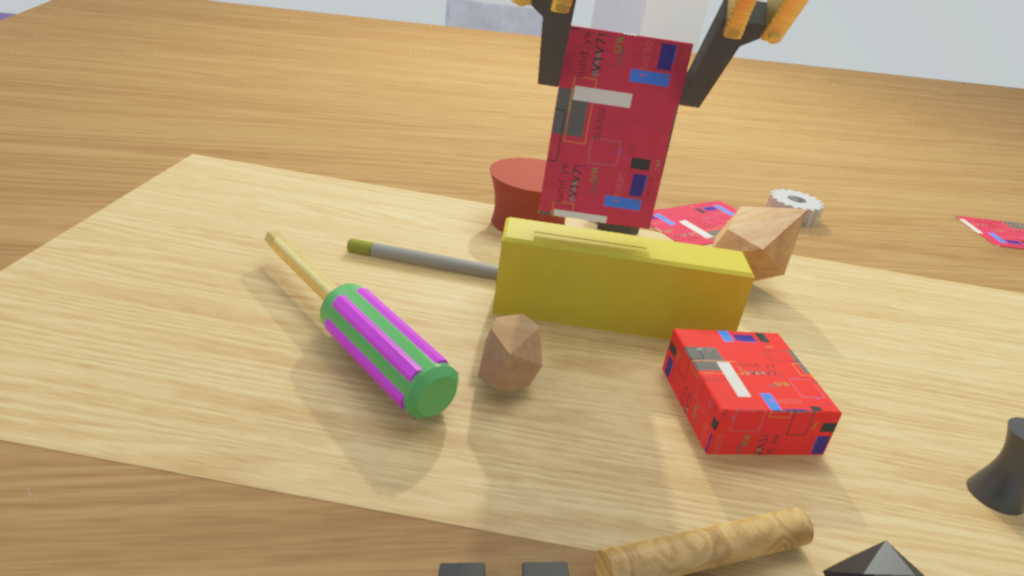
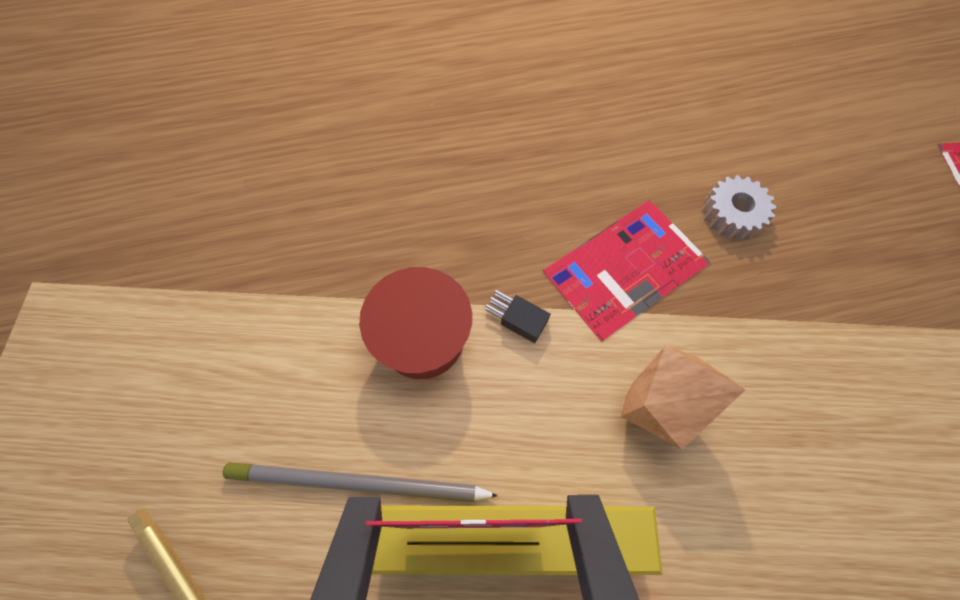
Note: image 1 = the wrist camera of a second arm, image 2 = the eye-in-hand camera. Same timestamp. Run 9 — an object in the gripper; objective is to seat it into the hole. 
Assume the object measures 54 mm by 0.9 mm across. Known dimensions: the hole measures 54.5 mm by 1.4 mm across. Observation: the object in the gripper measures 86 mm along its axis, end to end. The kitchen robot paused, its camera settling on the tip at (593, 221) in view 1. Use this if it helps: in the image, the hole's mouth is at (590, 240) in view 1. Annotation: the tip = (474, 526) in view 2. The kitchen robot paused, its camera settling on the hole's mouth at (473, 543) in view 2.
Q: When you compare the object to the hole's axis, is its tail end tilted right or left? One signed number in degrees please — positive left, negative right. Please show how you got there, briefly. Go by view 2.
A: Tip at (474, 526)
50 mm back along its center line: (474, 524)
If it were straight, that would be at (473, 532)
The difference has a component of 0.4 px right
At about 3.2 px/mm, that's 0.4 / 3.2 = 0.1 mm
Its tail end leans asin(0.1 / 50) = 0° that way
So: 0
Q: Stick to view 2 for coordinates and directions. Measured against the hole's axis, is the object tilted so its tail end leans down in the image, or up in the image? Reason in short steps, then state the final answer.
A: Tip at (474, 526)
50 mm back along its center line: (474, 524)
If it were straight, that would be at (473, 532)
The difference has a component of 8.2 px up in the image
At about 3.51 px/mm, that's 8.2 / 3.51 = 2.3 mm
Its tail end leans asin(2.3 / 50) = 3° that way, so its tip points down in the image
So: Up
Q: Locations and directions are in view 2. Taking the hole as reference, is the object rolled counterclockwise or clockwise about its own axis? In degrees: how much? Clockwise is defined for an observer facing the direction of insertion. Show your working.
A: Across its tip, its midline runs from (410, 527) to (537, 526)
Matched to the hole, that would run from (410, 526) to (537, 526)
So it's rolled about 1° counterclockwise
So: 1 degree counterclockwise
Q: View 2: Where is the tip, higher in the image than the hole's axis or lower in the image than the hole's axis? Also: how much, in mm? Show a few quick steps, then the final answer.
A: Tip at (474, 526), hole at (473, 543)
Gap along the axis ≈ 7.2 mm
Pushed straight in, it lands at (474, 526)
Its miss has a component of 17.3 px up in the image
Scale that way ≈ 2.66 px/mm
Offset = 17.3 / 2.66 = 6.5 mm
So: 6.5 mm higher
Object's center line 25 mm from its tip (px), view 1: (603, 171)
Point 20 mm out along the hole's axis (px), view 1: (598, 201)
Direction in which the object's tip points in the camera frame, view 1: [-0.13, 0.88, 0.45]
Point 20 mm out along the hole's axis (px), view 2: (473, 547)
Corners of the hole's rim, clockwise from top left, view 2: (409, 541), (537, 541), (537, 545), (409, 545)
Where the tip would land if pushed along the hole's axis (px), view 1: (590, 234)
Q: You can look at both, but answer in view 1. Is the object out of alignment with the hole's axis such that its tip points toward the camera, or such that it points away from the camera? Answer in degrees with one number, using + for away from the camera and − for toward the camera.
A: -3
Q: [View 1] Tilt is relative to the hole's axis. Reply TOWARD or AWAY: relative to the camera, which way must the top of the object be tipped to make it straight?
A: TOWARD
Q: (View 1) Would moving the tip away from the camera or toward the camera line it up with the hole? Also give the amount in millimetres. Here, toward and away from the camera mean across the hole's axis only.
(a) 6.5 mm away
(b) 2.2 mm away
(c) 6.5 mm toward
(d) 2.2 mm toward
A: c
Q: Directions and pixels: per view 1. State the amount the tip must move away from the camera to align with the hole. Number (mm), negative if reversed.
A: -6.5
